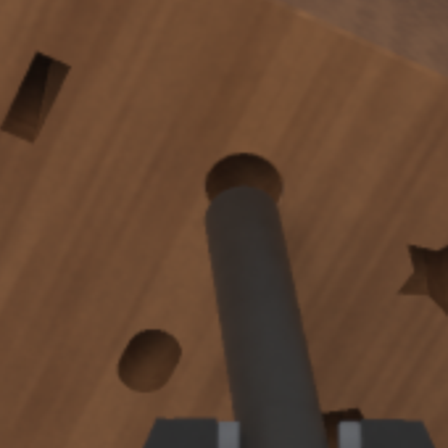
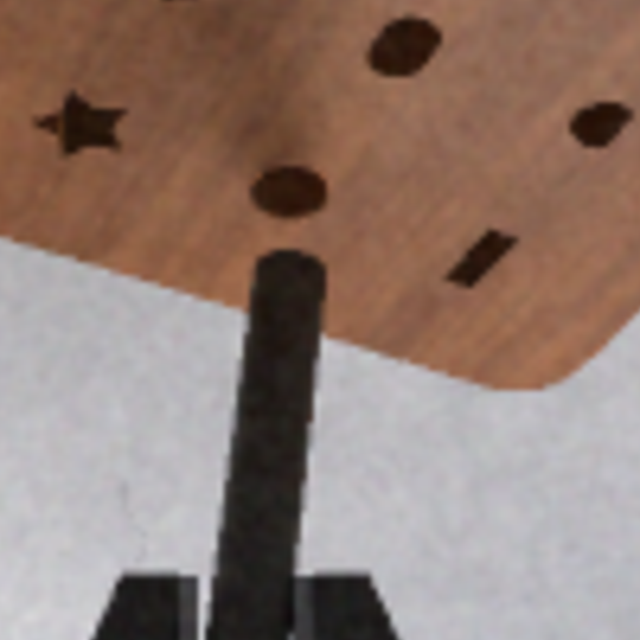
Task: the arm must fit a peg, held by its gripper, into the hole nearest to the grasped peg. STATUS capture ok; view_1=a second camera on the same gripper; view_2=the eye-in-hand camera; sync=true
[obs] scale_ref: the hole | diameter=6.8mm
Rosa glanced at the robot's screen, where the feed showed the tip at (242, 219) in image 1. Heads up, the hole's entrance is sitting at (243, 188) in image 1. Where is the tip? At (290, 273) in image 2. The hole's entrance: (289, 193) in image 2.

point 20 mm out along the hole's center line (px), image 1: (240, 308)
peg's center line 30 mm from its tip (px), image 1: (278, 420)
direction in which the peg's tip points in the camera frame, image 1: [-0.11, -0.57, 0.82]
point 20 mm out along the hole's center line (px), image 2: (292, 374)
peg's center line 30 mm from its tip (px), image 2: (255, 567)
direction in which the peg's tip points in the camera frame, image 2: [0.10, -0.85, 0.51]
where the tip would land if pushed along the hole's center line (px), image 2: (289, 204)
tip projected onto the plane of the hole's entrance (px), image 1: (243, 174)

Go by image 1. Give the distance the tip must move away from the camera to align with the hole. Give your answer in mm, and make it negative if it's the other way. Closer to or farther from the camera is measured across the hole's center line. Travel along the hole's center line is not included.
1.4

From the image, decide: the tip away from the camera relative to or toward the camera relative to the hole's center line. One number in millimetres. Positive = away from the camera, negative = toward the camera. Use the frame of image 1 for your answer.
-1.4

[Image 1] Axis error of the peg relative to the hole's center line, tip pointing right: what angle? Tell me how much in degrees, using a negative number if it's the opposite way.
-6

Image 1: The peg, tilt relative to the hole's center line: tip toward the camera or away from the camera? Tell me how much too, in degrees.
0 degrees

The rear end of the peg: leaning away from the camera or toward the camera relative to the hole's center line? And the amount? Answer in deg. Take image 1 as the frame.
0 degrees
